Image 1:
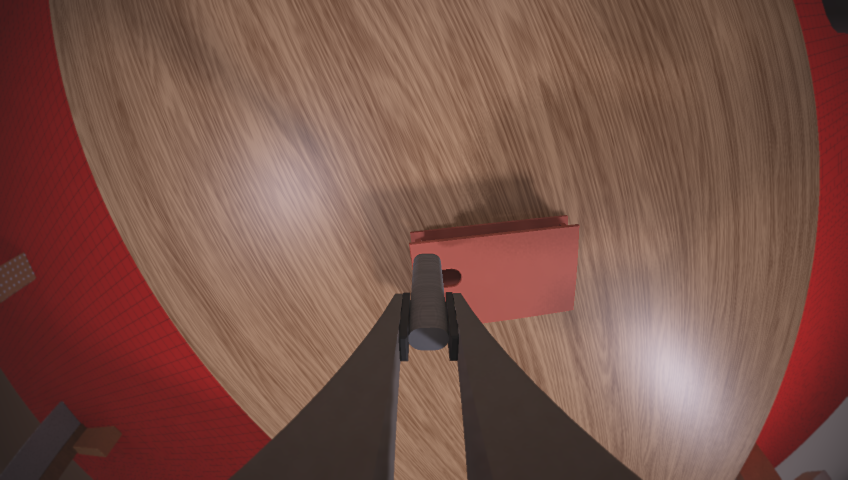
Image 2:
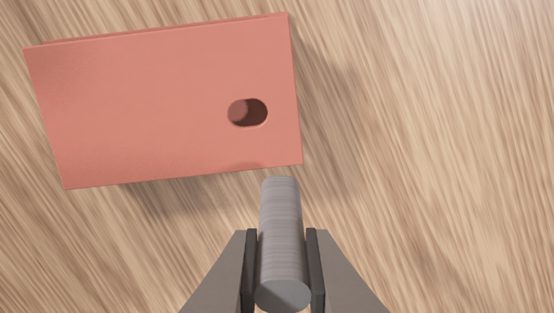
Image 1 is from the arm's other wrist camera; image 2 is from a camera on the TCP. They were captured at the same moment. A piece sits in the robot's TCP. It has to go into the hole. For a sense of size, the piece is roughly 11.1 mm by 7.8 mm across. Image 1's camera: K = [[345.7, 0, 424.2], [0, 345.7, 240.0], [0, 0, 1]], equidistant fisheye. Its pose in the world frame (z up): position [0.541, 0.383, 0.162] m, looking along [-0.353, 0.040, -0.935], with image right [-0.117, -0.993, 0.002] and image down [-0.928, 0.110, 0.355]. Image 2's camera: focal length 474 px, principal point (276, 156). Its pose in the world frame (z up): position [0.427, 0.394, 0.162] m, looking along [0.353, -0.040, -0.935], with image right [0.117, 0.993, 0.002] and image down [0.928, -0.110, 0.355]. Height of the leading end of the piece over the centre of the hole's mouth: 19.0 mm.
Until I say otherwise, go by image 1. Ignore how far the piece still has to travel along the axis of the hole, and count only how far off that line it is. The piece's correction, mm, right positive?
8.5 mm
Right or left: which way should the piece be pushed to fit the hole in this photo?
It should be pushed to the right.
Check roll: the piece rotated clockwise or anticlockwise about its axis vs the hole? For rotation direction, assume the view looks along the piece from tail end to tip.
Clockwise
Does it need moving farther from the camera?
Yes.
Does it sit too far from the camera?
No.
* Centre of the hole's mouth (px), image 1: (448, 278)
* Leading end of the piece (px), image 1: (427, 262)
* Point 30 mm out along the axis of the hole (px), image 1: (452, 312)
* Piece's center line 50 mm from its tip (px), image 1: (428, 338)
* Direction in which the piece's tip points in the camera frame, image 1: [0.00, -0.35, 0.93]
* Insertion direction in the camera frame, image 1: [0.00, -0.35, 0.93]
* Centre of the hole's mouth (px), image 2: (247, 113)
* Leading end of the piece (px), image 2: (280, 187)
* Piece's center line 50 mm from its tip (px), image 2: (282, 295)
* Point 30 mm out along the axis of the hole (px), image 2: (241, 145)
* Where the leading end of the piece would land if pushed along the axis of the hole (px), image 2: (279, 163)
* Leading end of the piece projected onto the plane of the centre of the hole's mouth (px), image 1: (426, 245)
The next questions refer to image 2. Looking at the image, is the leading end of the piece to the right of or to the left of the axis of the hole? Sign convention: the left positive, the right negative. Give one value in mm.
-11.4
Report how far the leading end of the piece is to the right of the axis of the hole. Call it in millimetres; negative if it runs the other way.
11.4
